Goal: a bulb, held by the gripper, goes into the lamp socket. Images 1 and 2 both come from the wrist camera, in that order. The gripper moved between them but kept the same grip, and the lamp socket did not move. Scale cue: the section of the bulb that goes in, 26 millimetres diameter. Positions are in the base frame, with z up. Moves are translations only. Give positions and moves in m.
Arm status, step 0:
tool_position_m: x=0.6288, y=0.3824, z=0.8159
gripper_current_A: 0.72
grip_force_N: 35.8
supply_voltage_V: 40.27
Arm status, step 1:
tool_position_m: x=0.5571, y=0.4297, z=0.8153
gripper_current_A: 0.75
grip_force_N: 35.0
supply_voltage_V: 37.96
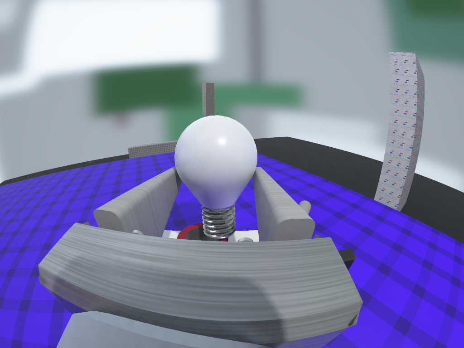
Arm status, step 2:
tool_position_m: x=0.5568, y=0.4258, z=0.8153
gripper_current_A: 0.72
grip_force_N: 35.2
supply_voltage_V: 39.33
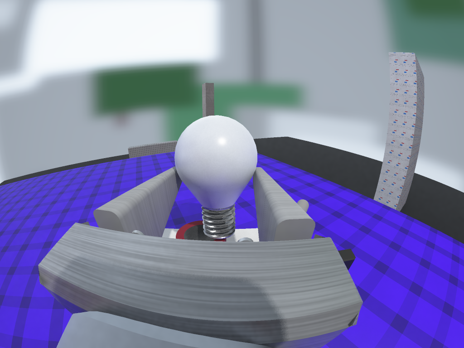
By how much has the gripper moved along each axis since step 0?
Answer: x=-0.0720, y=0.0434, z=-0.0006
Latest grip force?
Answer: 35.2 N
